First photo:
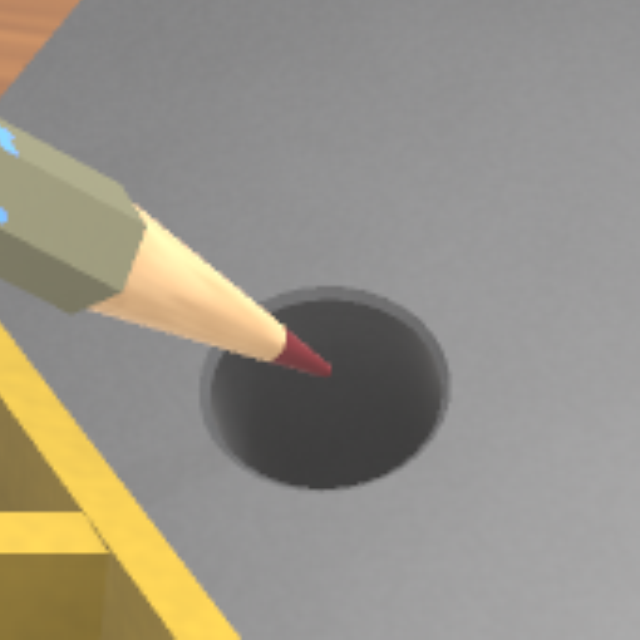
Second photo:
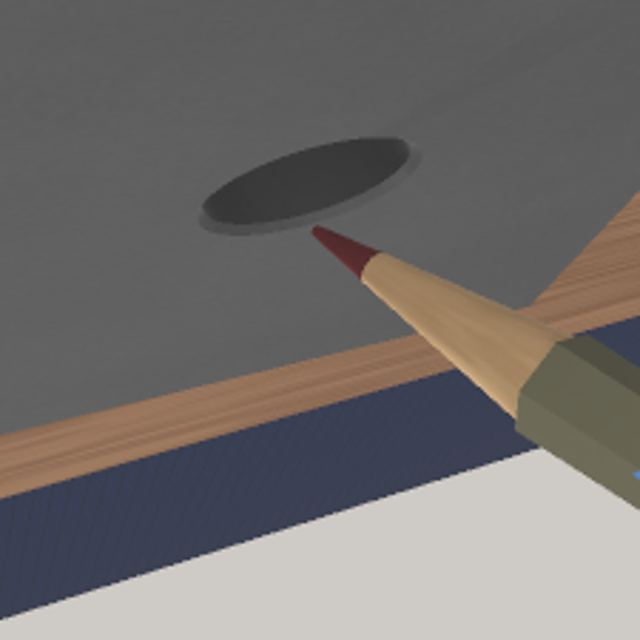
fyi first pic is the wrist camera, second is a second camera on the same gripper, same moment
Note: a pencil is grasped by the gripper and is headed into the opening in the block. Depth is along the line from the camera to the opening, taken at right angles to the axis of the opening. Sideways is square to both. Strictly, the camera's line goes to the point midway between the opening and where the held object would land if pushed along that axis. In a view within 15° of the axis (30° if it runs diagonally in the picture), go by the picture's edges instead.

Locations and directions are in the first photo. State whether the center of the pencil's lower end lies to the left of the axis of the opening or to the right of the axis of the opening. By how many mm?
0.6 mm right
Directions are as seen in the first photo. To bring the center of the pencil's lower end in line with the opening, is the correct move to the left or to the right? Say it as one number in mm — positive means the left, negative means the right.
0.6
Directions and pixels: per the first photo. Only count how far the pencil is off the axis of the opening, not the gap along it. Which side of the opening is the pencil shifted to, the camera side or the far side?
The camera side, 1.6 mm.
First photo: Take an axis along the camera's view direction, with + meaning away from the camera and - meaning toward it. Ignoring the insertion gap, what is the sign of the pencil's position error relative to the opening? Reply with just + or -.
-
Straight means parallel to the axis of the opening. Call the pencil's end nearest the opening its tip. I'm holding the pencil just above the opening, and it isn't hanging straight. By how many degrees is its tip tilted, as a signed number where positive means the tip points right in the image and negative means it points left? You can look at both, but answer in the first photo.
33°
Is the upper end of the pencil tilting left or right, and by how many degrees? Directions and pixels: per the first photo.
Left, 33 degrees
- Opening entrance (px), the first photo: (322, 385)
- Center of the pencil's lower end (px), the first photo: (326, 370)
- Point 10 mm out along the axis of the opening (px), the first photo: (294, 301)
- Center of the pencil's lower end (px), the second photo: (315, 230)
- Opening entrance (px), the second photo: (312, 187)
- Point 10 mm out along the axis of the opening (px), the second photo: (365, 300)
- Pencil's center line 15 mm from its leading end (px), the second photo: (472, 331)
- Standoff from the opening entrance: 3.7 mm
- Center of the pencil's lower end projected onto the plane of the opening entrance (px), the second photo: (295, 187)
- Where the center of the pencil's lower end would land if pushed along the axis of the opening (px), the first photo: (336, 402)
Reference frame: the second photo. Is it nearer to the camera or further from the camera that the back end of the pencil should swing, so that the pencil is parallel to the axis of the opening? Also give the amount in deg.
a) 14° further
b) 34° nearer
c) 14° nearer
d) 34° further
a
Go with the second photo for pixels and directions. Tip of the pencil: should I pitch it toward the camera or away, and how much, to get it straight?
Toward, 14°
